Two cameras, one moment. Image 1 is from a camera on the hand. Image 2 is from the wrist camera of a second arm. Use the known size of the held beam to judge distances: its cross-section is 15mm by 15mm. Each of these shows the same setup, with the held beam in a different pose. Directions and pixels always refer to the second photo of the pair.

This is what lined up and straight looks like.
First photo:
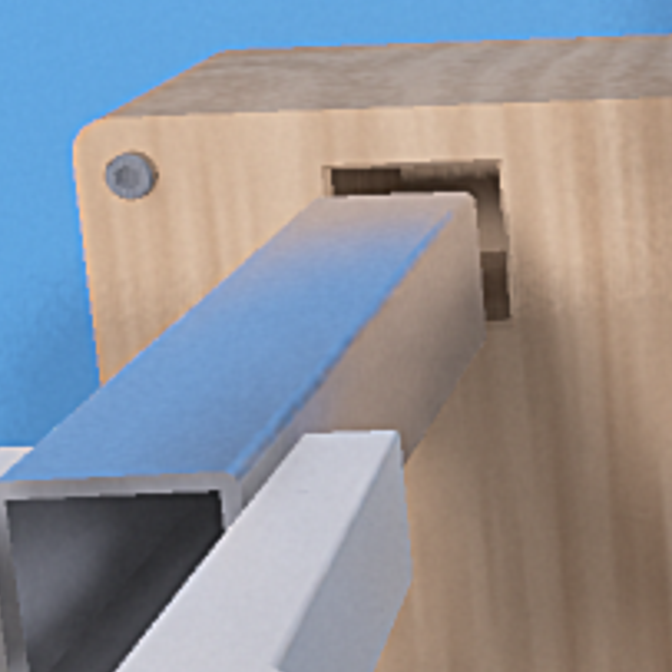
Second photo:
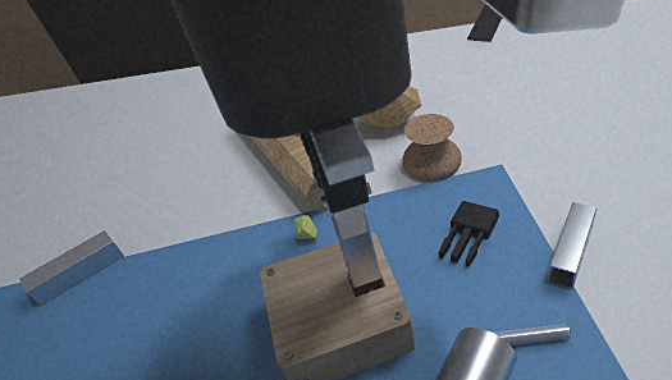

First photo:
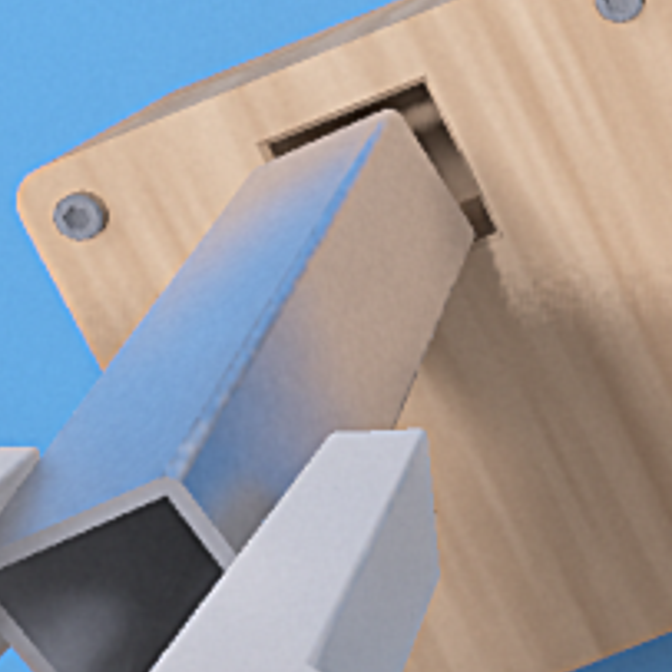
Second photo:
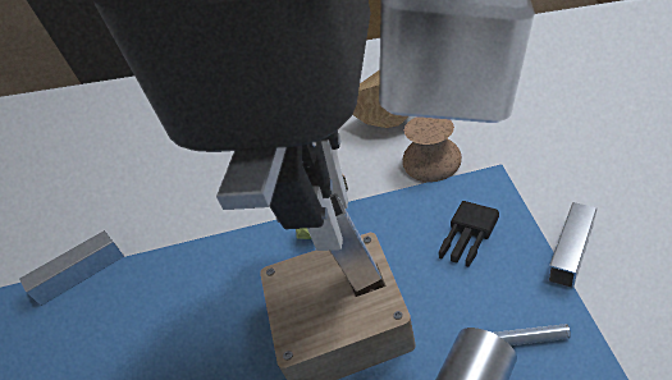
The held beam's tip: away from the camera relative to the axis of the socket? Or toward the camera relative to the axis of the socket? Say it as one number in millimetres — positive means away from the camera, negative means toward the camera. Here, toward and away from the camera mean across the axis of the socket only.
0.4
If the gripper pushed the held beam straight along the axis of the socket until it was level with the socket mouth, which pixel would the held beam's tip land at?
x=365, y=279
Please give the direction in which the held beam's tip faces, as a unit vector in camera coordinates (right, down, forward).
[0.24, 0.62, 0.75]
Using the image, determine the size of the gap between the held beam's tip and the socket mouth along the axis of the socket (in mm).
3.7 mm

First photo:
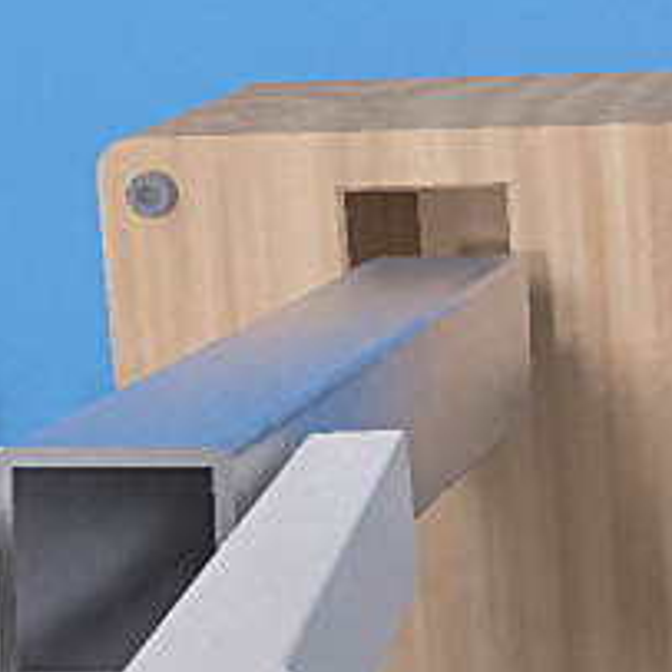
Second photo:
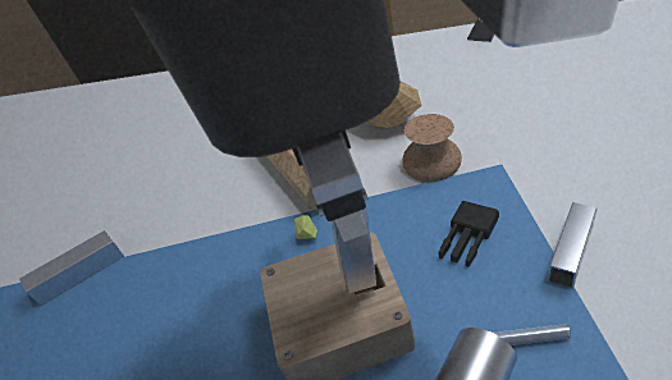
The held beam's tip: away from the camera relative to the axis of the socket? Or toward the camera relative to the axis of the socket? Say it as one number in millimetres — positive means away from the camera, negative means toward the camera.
-4.9
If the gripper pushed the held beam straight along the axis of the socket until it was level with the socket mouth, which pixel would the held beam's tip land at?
x=361, y=288
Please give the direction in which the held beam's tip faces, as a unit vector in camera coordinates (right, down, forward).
[0.02, 0.74, 0.68]
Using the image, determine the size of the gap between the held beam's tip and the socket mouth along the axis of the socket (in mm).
8.5 mm

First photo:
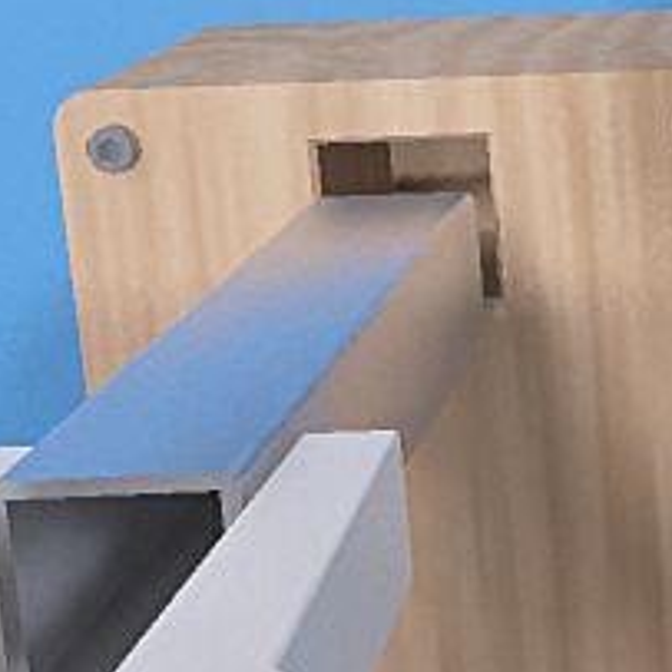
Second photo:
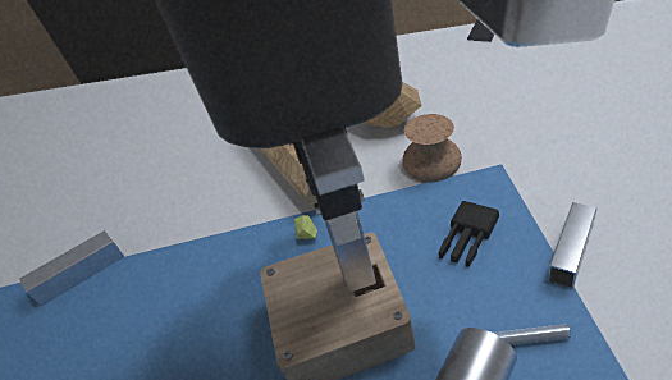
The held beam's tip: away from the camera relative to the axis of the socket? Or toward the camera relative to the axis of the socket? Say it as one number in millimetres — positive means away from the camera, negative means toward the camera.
-0.4
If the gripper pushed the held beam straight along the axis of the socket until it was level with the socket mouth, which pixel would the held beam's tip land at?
x=360, y=282
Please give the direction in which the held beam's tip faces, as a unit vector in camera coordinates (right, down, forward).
[0.08, 0.68, 0.73]
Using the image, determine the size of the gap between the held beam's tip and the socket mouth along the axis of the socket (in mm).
4.2 mm

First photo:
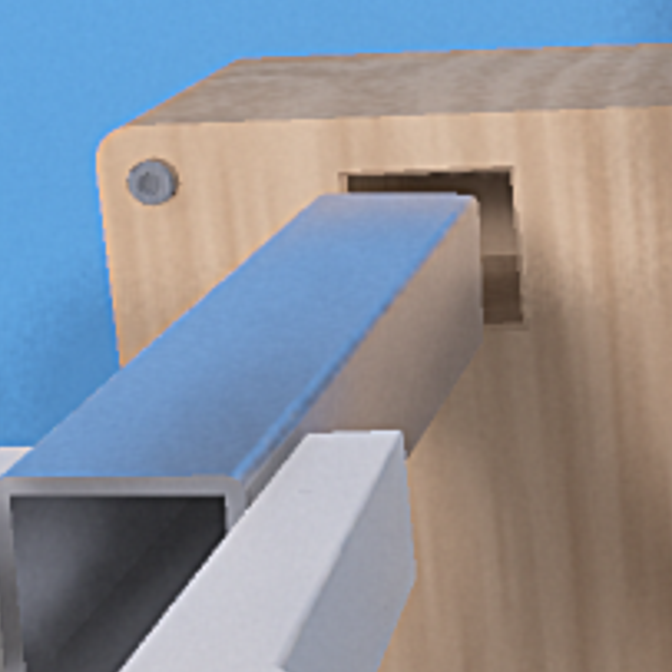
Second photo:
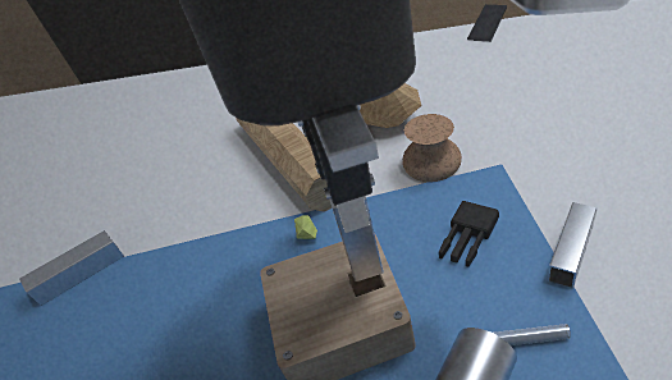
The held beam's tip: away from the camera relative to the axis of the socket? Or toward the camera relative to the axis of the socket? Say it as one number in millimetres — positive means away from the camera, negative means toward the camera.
0.2
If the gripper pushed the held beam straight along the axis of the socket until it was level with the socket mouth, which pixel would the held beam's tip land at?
x=369, y=278
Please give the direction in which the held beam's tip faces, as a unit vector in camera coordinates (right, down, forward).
[0.08, 0.68, 0.73]
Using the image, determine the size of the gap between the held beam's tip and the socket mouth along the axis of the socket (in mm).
10.0 mm

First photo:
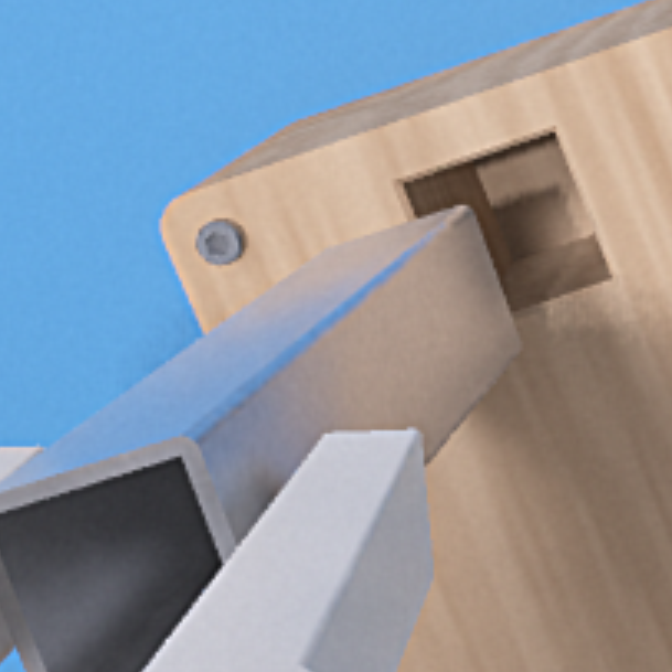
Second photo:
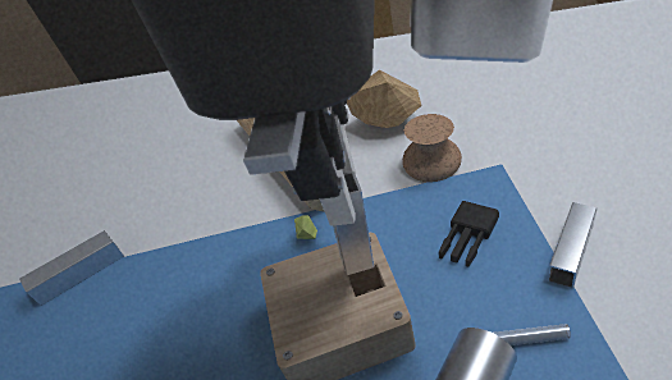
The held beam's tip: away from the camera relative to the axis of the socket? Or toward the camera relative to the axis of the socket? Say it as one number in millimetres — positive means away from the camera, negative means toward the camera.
6.2
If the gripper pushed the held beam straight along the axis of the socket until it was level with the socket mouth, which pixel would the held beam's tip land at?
x=360, y=271
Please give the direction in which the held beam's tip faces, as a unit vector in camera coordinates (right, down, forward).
[0.04, 0.70, 0.71]
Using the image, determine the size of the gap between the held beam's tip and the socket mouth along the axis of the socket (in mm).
9.2 mm
